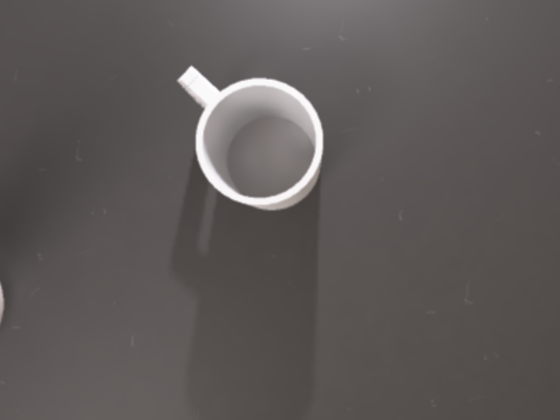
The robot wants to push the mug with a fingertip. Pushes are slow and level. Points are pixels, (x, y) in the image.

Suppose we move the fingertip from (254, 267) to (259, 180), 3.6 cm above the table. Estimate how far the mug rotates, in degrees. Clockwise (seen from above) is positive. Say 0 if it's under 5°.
0
